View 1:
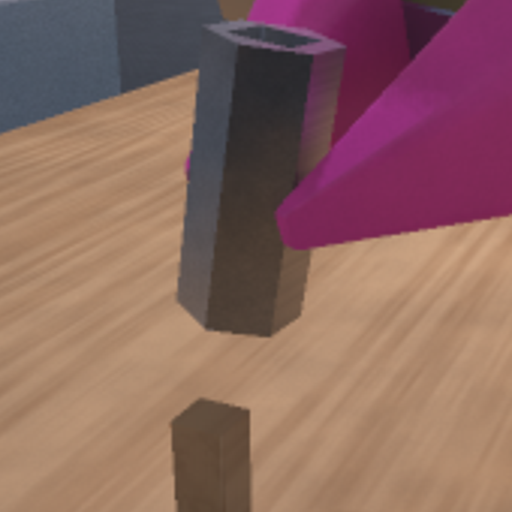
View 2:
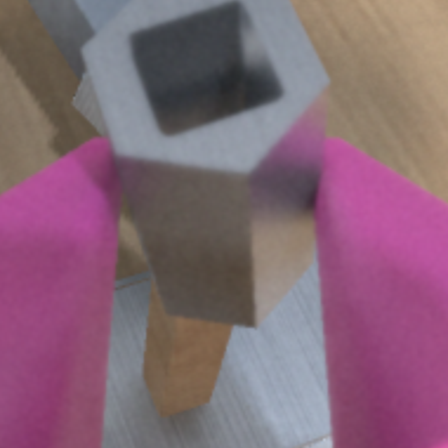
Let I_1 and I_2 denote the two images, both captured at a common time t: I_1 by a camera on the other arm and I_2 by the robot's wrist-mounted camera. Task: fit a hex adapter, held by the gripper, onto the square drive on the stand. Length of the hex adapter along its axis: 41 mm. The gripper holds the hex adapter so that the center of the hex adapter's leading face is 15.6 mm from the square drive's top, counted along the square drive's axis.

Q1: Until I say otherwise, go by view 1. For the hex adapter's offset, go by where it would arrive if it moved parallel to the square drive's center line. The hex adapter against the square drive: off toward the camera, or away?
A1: away
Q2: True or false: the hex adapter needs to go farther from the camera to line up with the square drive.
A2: False
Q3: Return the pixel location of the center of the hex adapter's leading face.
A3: (238, 310)
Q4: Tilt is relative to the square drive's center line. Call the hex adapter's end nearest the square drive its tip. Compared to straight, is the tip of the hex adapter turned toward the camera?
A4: No
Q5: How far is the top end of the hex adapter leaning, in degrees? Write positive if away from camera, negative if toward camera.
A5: -4°
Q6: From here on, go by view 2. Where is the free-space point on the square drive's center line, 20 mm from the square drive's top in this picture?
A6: (217, 177)
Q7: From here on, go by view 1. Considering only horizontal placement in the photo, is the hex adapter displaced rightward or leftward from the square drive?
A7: It's displaced rightward.
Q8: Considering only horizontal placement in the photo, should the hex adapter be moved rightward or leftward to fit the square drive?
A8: It should be moved leftward.
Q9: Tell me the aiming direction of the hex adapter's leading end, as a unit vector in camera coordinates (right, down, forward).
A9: [-0.13, 0.85, 0.50]
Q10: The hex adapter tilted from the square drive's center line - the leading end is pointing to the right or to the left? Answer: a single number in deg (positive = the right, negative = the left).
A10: -8
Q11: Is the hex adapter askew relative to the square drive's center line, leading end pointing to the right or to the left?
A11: left
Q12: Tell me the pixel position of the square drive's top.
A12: (210, 416)
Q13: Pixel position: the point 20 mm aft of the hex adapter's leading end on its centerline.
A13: (255, 186)
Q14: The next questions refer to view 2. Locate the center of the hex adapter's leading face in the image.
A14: (224, 251)
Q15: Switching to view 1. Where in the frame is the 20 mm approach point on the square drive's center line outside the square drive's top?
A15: (205, 297)
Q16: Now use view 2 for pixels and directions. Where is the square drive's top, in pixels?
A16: (203, 251)
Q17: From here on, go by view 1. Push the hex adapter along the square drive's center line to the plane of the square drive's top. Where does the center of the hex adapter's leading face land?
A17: (240, 399)
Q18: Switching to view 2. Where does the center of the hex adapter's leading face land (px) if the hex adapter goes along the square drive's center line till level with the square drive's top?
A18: (212, 303)
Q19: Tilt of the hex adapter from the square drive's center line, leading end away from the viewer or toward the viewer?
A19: away
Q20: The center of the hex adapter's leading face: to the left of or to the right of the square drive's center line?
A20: right
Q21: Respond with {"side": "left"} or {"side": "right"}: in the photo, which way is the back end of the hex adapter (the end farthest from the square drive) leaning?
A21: {"side": "left"}
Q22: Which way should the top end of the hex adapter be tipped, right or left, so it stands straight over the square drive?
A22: It should be tipped right.
